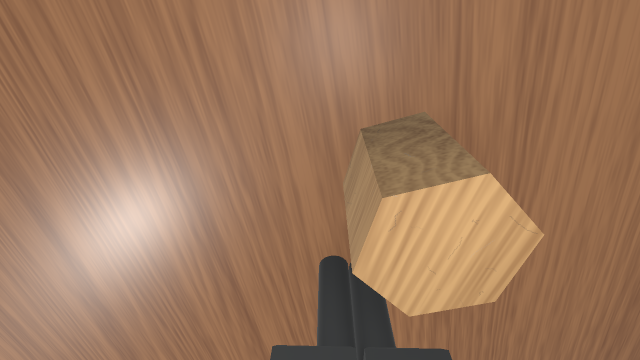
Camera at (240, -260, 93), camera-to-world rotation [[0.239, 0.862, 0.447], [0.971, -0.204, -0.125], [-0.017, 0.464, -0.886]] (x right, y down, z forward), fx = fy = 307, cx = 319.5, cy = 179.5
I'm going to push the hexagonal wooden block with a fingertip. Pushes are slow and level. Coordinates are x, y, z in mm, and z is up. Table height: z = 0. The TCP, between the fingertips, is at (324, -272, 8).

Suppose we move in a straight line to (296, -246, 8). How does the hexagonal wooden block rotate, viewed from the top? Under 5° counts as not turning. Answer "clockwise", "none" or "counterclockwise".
counterclockwise

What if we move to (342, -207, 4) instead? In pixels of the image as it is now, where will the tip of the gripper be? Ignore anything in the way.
(522, 273)

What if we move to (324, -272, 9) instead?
(348, 276)

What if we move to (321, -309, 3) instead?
(253, 275)
